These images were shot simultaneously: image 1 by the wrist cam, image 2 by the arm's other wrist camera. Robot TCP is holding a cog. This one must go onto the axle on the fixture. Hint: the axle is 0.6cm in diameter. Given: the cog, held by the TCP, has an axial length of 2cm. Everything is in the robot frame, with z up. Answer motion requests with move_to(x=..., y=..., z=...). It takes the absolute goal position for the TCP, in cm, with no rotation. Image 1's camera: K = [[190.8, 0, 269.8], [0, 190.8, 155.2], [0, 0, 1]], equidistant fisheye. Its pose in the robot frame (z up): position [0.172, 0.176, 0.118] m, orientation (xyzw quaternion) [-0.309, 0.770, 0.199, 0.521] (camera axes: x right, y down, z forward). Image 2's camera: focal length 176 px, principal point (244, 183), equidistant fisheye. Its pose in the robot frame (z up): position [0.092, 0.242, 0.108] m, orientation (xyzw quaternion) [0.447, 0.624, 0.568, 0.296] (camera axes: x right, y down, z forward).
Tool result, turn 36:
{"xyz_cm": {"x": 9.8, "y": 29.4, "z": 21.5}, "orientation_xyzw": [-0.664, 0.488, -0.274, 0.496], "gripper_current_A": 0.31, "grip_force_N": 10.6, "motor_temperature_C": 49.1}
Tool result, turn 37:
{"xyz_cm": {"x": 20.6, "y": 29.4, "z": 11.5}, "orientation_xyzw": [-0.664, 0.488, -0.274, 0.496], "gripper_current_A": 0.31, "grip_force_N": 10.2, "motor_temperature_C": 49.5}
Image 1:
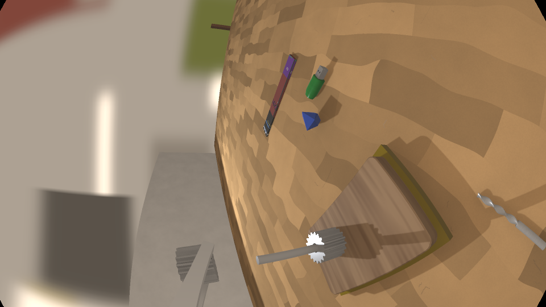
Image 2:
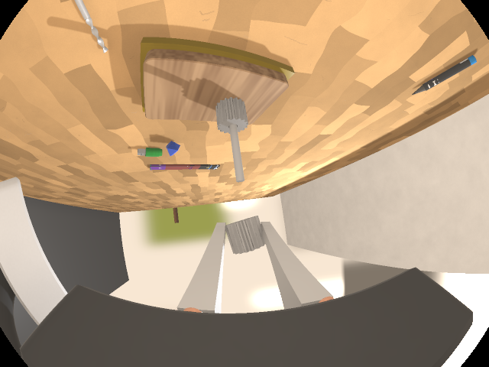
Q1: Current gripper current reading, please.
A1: 0.31 A

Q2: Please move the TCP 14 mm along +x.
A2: move_to(x=22.0, y=29.4, z=11.5)

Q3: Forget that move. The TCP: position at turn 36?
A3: {"x": 9.8, "y": 29.4, "z": 21.5}
